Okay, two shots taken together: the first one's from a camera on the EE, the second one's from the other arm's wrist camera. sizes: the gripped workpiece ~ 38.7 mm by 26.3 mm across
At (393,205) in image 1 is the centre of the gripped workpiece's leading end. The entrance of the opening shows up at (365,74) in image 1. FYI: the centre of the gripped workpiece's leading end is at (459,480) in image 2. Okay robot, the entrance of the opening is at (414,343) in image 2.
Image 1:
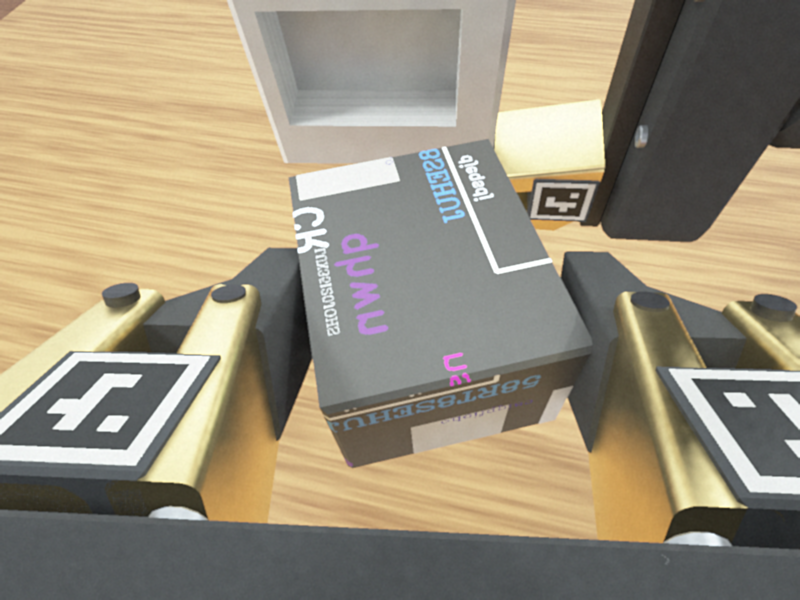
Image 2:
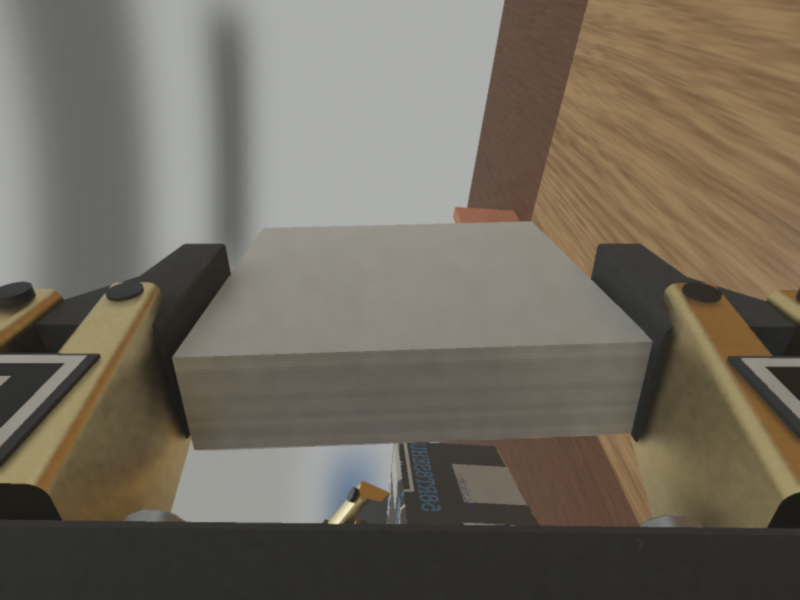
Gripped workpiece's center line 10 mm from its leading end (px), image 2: (454,523)
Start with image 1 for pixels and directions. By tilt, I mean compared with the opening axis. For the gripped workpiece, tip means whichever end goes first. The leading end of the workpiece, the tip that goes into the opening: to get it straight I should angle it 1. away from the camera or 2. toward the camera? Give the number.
2
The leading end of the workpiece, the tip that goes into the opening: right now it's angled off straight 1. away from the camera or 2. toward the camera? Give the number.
1
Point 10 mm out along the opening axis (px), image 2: (414,385)
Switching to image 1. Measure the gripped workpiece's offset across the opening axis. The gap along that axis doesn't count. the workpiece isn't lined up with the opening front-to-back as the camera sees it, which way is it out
back, away from the camera
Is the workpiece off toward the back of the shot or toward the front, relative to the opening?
Toward the back
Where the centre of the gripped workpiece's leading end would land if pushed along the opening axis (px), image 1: (401,107)
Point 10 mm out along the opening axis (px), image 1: (360,105)
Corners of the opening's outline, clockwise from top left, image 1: (254,11), (463,8), (455,126), (289,125)
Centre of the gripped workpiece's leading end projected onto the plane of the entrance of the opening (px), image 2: (465,363)
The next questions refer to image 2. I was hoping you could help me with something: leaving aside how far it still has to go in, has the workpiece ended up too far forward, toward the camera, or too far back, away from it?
forward
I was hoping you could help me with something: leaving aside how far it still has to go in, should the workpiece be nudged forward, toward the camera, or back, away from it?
back
